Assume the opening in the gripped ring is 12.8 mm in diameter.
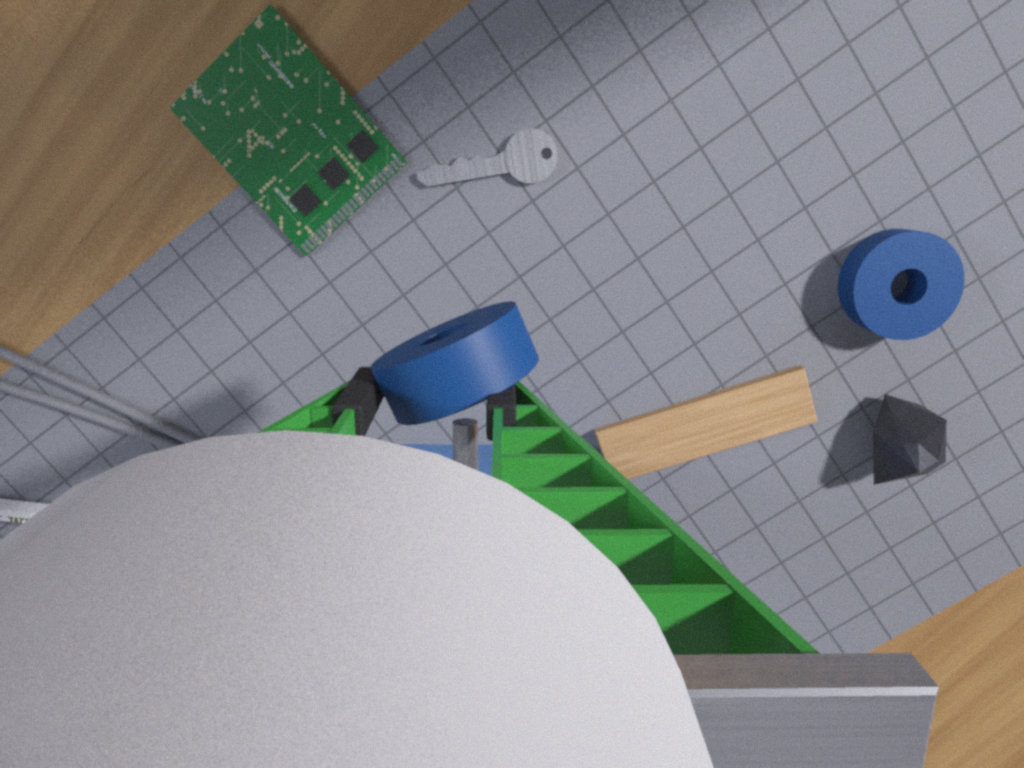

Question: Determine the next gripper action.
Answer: Tilt the gripped ring's back end 23° to the right, pivoting on its leading end. Shift the gripped ring 3.5 mm toward the viewer. Then push it straight on.

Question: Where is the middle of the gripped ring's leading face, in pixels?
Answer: [467, 388]

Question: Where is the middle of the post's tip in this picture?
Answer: [465, 421]

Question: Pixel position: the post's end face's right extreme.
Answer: [477, 421]

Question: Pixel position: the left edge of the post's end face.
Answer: [452, 422]

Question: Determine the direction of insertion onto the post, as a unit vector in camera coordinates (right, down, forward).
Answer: [0.00, 0.96, 0.26]

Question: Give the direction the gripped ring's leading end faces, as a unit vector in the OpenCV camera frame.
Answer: [0.39, 0.89, 0.24]

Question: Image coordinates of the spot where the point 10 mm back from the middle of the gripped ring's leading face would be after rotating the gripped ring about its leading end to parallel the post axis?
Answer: [467, 348]

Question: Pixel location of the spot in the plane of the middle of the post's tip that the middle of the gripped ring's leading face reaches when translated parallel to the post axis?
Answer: [468, 417]
